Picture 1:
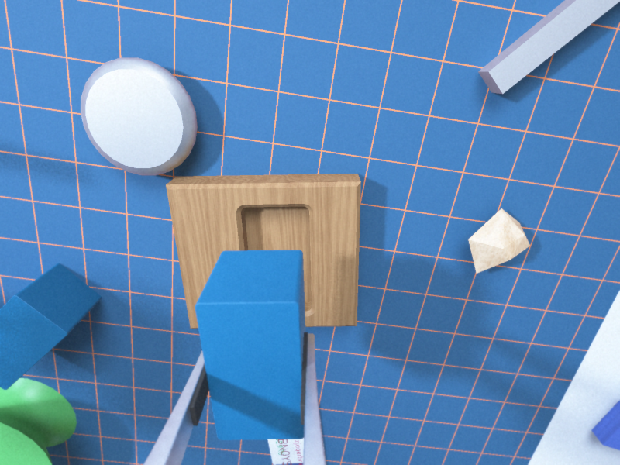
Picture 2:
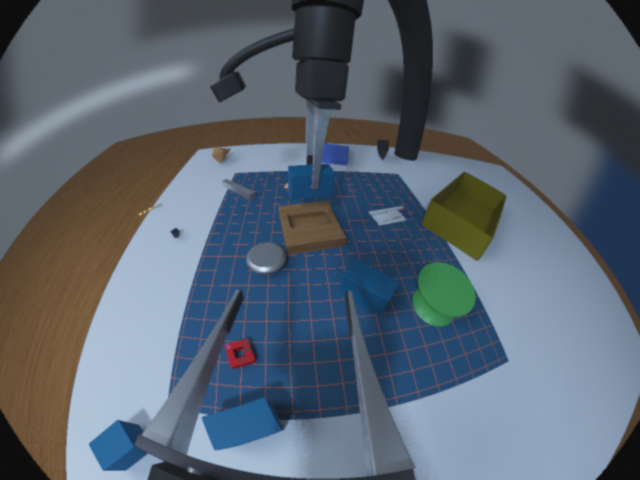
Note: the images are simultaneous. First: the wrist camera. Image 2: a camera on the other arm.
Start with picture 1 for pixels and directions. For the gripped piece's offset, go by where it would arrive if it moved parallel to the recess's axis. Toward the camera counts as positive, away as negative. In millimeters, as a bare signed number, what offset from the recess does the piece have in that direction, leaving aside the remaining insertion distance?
1
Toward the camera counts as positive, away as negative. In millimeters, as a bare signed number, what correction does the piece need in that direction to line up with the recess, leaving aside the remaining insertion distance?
-1
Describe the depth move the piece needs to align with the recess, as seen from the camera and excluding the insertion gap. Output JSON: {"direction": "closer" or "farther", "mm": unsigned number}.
{"direction": "farther", "mm": 1}
